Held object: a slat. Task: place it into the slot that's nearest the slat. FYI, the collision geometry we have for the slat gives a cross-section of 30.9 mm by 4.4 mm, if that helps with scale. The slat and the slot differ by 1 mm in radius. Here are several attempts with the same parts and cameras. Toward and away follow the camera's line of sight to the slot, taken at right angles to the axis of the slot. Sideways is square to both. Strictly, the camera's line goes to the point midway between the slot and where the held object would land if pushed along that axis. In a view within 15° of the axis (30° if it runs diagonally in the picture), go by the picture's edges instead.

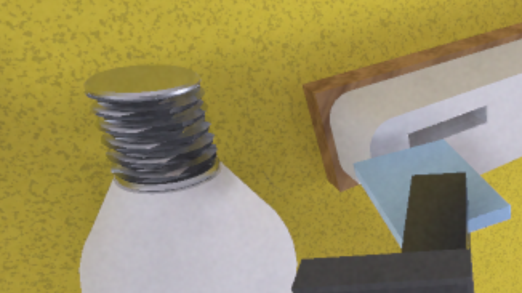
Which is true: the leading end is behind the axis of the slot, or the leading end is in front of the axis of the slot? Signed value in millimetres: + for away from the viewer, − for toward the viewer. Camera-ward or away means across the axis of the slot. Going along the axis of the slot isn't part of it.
-15.1
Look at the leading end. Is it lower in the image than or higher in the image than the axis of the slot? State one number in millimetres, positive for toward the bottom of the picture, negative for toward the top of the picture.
+17.1
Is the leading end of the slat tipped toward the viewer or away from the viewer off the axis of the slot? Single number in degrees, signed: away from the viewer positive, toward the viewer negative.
+9
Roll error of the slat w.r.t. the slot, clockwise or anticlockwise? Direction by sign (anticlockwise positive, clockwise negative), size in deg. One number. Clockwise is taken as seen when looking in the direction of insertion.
0
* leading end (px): (400, 156)
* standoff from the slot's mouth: 4.1 mm

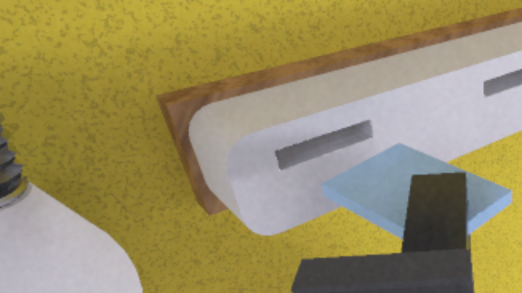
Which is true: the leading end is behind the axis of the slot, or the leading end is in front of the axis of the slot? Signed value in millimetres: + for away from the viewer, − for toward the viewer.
+6.3
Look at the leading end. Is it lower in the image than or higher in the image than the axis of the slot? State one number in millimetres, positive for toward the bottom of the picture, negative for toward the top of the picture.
+0.2
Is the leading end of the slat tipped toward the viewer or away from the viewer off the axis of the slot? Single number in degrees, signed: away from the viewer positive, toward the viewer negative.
-5
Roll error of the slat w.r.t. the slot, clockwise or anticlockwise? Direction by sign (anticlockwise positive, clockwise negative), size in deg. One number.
+3
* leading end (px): (363, 168)
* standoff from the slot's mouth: 13.0 mm
